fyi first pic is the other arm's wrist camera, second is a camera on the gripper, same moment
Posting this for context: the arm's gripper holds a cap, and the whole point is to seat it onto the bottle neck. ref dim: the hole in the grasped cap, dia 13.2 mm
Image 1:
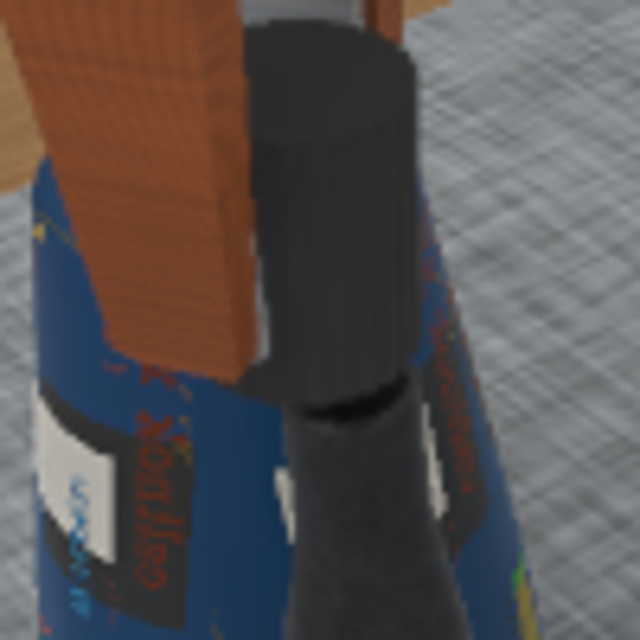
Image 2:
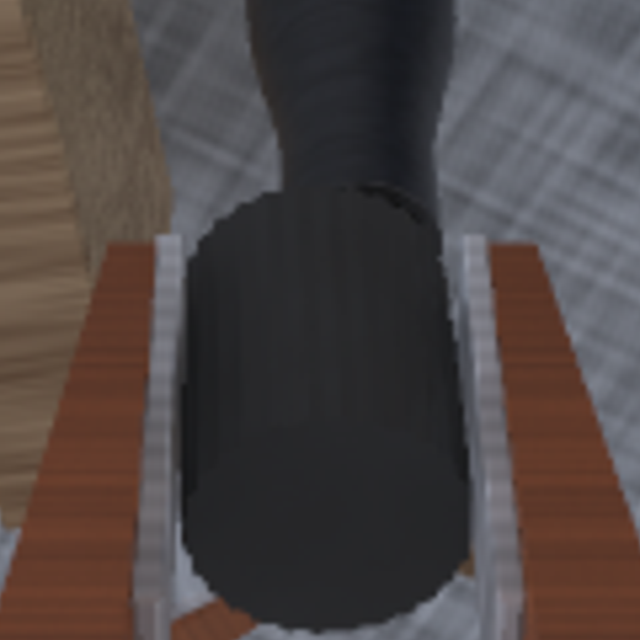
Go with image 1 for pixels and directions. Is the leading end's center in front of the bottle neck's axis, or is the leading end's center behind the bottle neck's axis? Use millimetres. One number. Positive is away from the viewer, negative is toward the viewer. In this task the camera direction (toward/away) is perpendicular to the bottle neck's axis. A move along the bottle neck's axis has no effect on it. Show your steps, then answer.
Image 1: leading end at (305, 335), bottle neck at (349, 383)
Image 2: leading end at (314, 290), bottle neck at (361, 249)
Let g be the gap along the axis, d the offset away from image 1's camera, and s the offset to the right in image 1
s ≈ -3.2 mm
In image 1 it looks 4.4 mm out along the axis: 0.79 g + 0.61 d + 0.01 s = 4.4
In image 2 it looks -3.5 mm across the axis (right is positive): 0.89 d + 0.45 s = -3.5
Solving: g = 7.4 mm, d = -2.3 mm
=> -2.3
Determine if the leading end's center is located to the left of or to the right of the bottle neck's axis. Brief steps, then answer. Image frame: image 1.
Leading end at (305, 335), bottle neck at (349, 383)
Gap along the axis ≈ 7.3 mm
Pushed straight on, it lands at (313, 405)
Its miss has a component of 38.0 px to the left
Scale that way ≈ 11.86 px/mm
Offset = 38.0 / 11.86 = 3.2 mm
=> left
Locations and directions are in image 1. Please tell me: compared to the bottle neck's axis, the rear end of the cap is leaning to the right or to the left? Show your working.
Leading end at (305, 335)
20 mm back along its center line: (294, 125)
If it were straight, that would be at (279, 127)
The difference has a component of 15.1 px to the right
At about 13.03 px/mm, that's 15.1 / 13.03 = 1.2 mm
Its rear end leans asin(1.2 / 20) = 3° that way, so its leading end points to the left
=> right
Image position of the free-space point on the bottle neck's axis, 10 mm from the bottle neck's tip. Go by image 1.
(338, 288)
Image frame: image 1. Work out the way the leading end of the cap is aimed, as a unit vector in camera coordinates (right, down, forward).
[0.02, 0.77, 0.63]
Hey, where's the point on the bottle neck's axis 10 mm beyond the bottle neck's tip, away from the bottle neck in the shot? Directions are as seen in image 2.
(364, 331)
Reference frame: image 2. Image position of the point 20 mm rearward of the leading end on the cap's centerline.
(326, 482)
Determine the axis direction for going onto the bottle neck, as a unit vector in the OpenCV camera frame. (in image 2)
[0.00, -0.50, 0.87]
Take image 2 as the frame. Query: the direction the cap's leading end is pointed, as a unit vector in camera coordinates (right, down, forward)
[-0.03, -0.54, 0.84]
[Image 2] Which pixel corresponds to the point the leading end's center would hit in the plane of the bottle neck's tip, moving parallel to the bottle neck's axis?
(313, 231)
